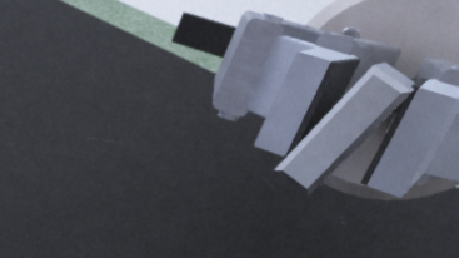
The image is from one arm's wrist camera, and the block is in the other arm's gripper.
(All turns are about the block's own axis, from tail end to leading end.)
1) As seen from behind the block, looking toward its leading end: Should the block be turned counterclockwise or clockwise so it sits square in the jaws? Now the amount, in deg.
clockwise, 17°
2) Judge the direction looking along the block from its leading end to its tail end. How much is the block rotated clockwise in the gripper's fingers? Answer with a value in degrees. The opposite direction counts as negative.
17
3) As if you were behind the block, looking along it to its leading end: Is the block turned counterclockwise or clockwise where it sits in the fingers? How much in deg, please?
counterclockwise, 17°
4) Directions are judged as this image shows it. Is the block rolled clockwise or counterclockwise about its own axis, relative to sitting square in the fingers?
clockwise
